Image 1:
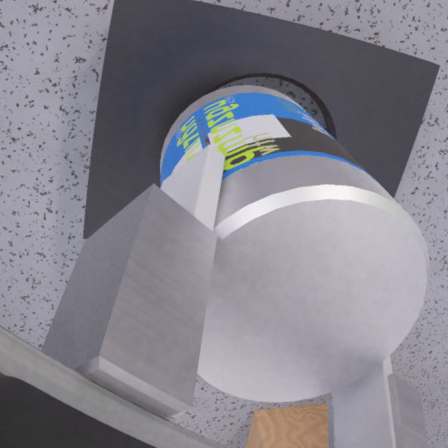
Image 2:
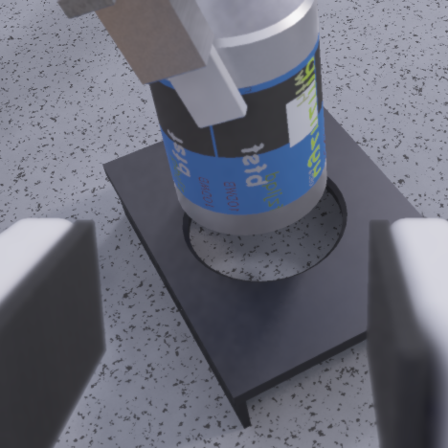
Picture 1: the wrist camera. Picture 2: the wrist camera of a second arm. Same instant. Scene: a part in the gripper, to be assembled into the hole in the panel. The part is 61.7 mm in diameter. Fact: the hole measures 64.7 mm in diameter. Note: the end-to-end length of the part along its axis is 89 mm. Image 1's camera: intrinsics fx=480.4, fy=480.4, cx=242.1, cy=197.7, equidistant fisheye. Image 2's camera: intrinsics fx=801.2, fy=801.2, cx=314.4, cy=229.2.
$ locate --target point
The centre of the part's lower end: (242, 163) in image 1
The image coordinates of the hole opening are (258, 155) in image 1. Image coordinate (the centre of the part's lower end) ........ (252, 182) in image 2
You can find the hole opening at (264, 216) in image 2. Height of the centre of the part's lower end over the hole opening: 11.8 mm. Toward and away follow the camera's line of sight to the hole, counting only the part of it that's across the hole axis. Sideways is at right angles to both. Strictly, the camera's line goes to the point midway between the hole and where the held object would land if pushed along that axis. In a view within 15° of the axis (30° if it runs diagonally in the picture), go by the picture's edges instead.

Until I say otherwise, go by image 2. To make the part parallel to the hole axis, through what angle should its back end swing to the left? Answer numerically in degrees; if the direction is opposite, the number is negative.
0
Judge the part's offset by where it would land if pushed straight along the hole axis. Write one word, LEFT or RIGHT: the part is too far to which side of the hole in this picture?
LEFT
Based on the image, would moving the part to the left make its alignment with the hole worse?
Yes
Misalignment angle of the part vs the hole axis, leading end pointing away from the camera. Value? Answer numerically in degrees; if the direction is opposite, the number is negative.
-2
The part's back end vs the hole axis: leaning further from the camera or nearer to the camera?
Further
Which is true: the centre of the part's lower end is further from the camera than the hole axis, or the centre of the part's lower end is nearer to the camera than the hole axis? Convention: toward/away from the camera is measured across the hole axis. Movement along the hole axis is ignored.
Further
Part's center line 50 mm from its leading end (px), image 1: (270, 228)
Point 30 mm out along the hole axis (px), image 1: (276, 187)
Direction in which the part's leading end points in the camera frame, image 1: [-0.17, -0.44, 0.88]
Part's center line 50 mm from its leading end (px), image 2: (237, 84)
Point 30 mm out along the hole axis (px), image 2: (257, 164)
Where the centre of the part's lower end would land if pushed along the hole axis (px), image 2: (255, 202)
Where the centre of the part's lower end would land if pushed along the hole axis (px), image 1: (236, 152)
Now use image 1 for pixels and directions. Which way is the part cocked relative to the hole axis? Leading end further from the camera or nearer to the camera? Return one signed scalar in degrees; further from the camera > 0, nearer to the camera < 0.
1
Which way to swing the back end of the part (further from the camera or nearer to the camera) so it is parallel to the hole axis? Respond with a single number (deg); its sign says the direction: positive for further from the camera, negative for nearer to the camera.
1
